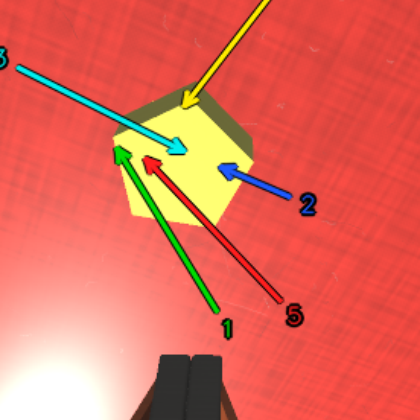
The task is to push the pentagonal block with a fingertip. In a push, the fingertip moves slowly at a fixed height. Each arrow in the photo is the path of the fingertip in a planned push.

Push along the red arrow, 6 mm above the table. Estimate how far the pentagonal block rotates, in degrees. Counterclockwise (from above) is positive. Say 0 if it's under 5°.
-38
